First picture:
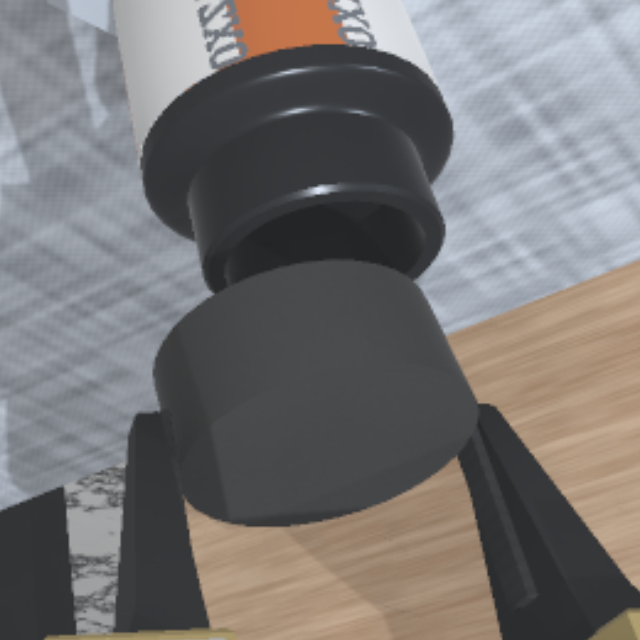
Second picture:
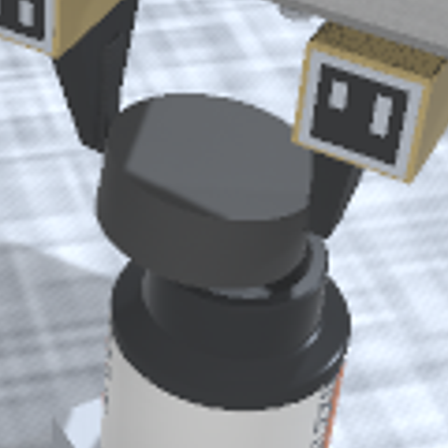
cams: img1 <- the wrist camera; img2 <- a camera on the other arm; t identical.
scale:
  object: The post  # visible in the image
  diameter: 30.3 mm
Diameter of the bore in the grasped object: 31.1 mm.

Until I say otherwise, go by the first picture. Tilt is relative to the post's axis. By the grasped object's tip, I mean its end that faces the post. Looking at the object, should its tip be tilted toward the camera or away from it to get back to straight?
toward
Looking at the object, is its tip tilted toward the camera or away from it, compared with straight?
away
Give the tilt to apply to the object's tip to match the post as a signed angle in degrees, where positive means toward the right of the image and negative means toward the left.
+6°
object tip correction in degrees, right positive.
6
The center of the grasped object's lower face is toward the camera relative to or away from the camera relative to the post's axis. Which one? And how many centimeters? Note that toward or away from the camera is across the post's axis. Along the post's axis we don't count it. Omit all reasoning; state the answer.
away, 0.45 cm
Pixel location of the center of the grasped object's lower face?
(290, 347)
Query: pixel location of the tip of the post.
(324, 259)
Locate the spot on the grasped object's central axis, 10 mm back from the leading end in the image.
(317, 422)
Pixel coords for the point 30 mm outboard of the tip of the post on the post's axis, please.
(396, 506)
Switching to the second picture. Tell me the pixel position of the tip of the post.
(238, 246)
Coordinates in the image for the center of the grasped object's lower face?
(200, 221)
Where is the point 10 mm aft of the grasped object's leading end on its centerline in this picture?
(211, 171)
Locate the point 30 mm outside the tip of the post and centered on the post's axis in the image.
(257, 101)
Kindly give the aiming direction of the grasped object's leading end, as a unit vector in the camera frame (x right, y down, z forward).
[-0.12, 0.85, 0.52]
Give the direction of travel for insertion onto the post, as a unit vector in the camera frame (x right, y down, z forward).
[-0.01, 0.82, 0.57]
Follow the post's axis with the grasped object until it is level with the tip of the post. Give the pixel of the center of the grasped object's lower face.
(195, 259)
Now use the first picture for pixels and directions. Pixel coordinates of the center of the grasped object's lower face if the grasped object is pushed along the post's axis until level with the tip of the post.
(275, 288)
